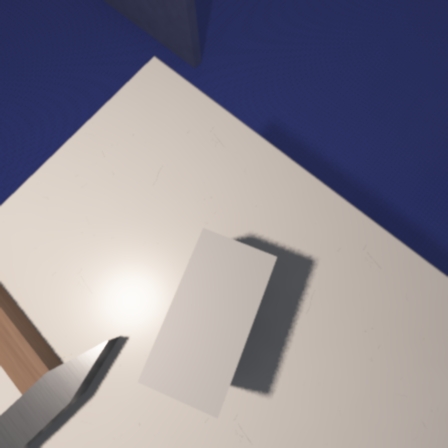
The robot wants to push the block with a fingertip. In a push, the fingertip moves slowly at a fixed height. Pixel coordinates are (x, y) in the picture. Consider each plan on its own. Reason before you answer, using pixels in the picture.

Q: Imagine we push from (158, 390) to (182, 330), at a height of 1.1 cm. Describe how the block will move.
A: Center of mass: (212, 313)
Looking along the push, its line passes 2.0 cm left of the center of mass.
Pushing on the left turns it clockwise.
Answer: It slides, and turns clockwise by about 15° (seen from above).

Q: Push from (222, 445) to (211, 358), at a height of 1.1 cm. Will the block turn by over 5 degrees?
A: Center of mass: (212, 313)
Looking along the push, its line passes 0.8 cm left of the center of mass.
The fingertip meets that side 30° from head-on, so it slides along it, and the force ends up near the center of mass.
Answer: No.

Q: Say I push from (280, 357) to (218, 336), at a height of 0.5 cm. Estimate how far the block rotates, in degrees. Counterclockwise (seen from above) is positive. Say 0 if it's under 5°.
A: Center of mass: (212, 313)
Looking along the push, its line passes 2.0 cm left of the center of mass.
Pushing on the left turns it clockwise.
Answer: -18

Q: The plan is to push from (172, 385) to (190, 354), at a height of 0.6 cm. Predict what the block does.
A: Center of mass: (212, 313)
The line of the push goes through the center of mass.
That leaves almost no lever to turn it.
Answer: It slides along with almost no turn.
